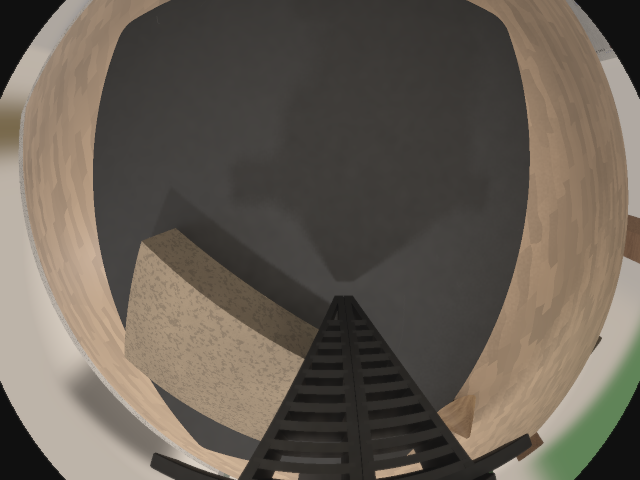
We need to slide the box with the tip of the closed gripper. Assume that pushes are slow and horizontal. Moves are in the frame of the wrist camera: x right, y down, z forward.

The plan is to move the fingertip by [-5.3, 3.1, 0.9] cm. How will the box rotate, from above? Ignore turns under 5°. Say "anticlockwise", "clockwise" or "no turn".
no turn

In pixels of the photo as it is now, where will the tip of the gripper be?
[248, 342]

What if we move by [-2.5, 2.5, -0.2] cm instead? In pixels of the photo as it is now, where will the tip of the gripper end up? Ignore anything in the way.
[292, 345]
